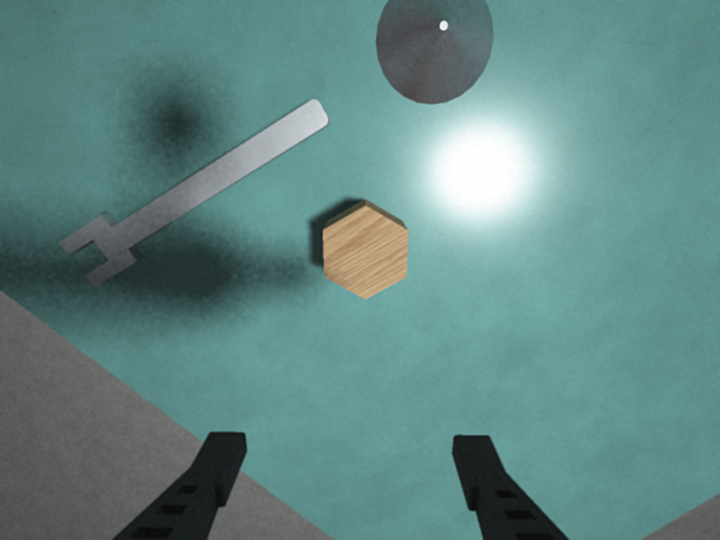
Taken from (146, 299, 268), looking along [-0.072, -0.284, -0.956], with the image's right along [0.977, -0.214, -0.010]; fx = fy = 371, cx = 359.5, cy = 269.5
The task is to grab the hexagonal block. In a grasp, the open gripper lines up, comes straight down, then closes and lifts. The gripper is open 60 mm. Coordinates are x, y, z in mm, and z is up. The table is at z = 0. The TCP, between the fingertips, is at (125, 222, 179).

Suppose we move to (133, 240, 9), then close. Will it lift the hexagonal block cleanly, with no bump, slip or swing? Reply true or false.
true
